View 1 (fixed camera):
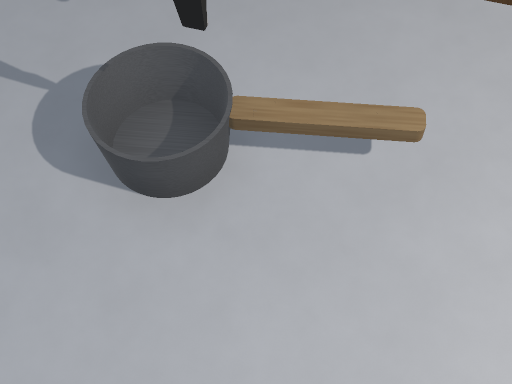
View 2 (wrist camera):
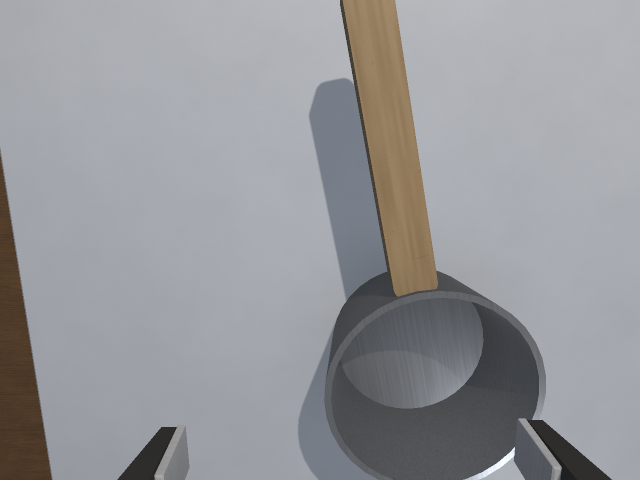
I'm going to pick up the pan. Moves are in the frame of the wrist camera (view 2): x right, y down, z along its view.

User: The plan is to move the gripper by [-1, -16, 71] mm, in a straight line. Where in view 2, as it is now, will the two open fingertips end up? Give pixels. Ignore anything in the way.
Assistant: [231, 338] and [445, 334]

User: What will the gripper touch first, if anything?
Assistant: Nothing

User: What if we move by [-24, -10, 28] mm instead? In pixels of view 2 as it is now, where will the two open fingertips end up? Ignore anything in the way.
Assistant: [145, 382] and [416, 377]

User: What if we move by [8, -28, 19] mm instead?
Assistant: [228, 337] and [515, 332]

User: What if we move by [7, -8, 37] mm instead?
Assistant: [234, 380] and [491, 375]

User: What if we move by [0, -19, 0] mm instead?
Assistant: [188, 381] and [515, 375]
